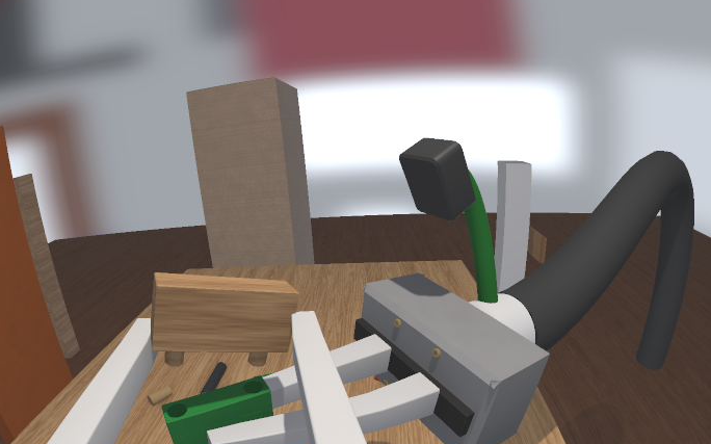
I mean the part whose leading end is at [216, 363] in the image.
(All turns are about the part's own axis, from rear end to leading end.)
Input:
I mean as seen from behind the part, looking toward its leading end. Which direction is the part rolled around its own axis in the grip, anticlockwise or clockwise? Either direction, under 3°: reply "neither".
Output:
Anticlockwise
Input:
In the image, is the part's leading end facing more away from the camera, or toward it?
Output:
Away
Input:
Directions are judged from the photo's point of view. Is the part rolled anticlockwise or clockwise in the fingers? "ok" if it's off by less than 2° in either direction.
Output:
Anticlockwise
